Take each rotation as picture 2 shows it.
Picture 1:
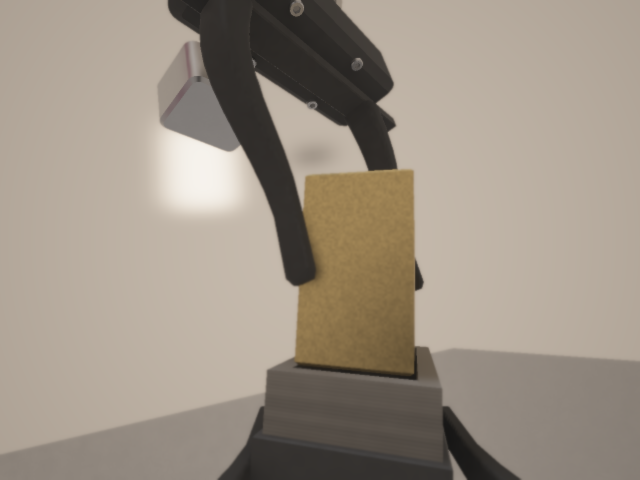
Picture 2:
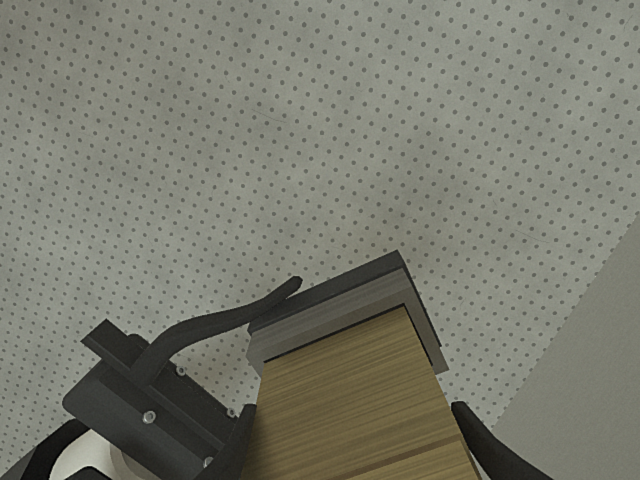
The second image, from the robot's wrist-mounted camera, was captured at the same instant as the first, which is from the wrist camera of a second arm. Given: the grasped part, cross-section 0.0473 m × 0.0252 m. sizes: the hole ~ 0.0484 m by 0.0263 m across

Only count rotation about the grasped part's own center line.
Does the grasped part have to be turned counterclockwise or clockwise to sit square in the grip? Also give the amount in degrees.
Clockwise, 25.2°

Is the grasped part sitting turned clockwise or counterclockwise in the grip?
Counterclockwise
